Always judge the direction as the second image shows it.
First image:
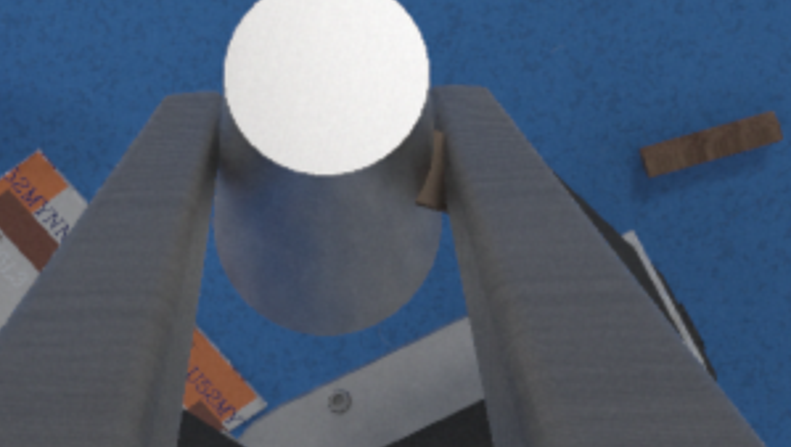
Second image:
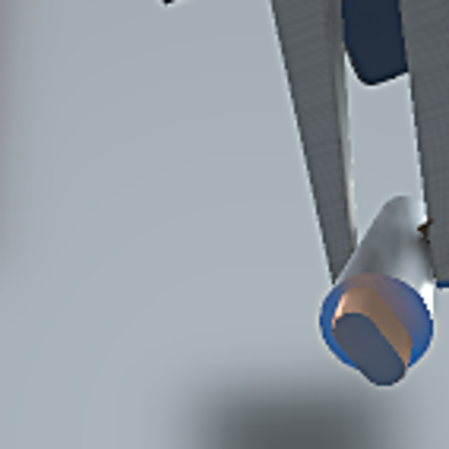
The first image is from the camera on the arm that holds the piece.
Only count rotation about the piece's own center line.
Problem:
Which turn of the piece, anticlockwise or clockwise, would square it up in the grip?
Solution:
Clockwise

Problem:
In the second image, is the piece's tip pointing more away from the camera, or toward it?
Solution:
Toward
